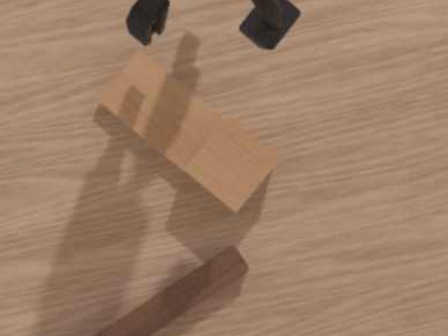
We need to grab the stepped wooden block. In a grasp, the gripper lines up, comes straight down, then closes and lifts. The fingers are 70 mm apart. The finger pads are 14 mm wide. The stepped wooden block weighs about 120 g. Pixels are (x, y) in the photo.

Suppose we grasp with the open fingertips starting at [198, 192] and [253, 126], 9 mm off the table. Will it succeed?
Yes
